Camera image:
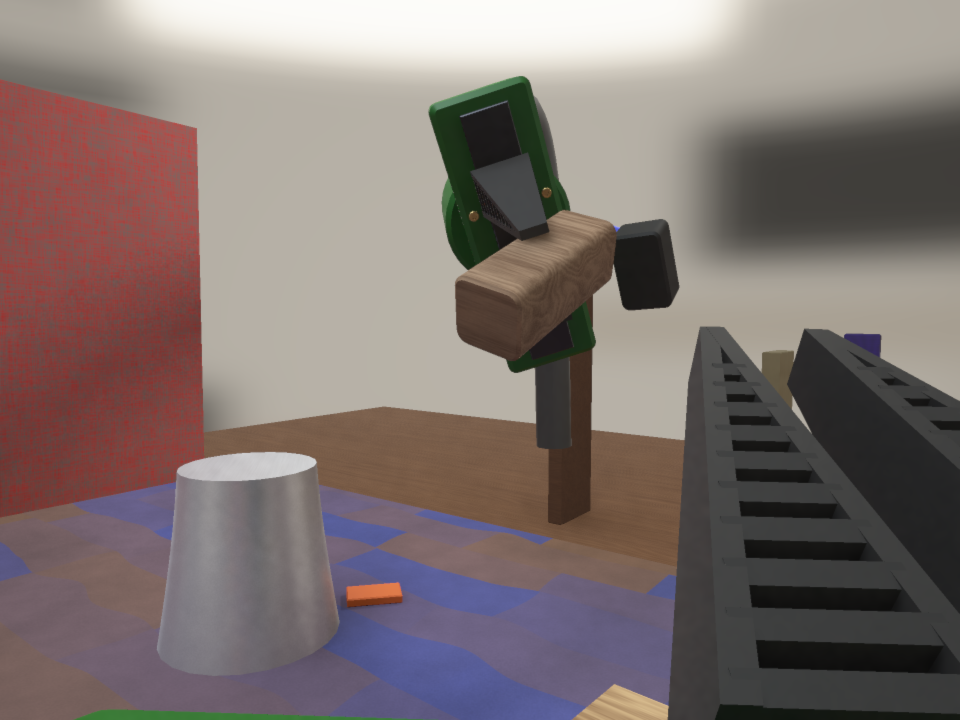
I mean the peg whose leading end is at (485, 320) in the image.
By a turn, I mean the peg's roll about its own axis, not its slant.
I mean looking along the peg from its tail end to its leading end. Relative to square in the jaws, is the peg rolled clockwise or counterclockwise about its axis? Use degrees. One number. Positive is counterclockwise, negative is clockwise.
20
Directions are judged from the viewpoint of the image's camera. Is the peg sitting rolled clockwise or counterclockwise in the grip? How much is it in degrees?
clockwise, 20 degrees
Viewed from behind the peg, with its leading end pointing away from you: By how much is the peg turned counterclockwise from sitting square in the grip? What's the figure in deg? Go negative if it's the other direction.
20
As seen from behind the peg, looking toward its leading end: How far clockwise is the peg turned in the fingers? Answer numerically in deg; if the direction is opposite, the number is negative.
-20
